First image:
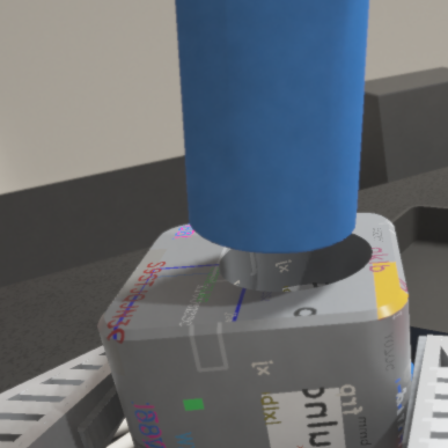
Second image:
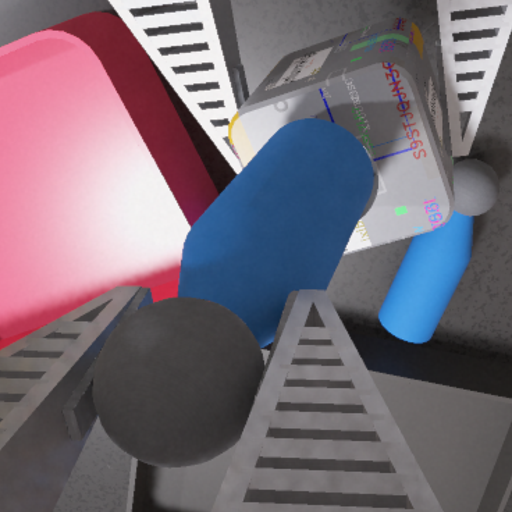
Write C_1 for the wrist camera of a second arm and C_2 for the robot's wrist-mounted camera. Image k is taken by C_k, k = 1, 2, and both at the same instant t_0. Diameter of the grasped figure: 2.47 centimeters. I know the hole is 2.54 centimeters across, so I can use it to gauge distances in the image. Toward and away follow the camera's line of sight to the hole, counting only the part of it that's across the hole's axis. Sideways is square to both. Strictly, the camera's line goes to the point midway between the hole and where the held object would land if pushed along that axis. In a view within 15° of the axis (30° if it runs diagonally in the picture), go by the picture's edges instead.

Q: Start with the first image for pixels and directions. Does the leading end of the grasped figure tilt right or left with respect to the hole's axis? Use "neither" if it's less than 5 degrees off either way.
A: left
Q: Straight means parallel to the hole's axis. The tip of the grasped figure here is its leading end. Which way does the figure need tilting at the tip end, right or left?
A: Right
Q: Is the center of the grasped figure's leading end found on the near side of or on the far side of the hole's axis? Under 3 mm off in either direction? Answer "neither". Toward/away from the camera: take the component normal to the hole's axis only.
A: near side
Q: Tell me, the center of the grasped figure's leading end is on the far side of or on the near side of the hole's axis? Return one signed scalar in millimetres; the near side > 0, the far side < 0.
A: +4.8
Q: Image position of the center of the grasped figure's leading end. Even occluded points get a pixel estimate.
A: [275, 222]
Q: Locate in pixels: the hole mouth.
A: [297, 256]
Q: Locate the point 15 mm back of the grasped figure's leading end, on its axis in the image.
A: [275, 124]
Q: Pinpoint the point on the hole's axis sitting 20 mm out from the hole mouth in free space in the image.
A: [282, 137]
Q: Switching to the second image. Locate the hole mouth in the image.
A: [323, 180]
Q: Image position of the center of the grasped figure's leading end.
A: [318, 172]
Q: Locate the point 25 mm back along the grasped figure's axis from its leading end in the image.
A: [281, 227]
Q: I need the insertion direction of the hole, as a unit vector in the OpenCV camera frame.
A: [0.07, -0.44, 0.90]
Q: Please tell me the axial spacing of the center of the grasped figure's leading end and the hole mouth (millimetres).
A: 8.3
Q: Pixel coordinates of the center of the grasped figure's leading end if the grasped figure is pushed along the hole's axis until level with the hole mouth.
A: [323, 158]
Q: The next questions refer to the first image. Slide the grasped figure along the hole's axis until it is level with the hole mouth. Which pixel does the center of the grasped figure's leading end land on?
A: [281, 270]
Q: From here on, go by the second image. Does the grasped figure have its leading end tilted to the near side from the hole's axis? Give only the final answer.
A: yes
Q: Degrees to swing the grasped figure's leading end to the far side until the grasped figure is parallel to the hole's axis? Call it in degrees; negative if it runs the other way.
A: +5
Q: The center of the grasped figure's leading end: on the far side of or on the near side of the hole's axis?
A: near side
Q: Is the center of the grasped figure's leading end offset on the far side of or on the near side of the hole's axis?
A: near side
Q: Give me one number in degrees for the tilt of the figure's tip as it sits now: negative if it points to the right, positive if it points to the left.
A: -6°
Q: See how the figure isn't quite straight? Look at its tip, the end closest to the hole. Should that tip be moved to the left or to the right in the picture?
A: Left
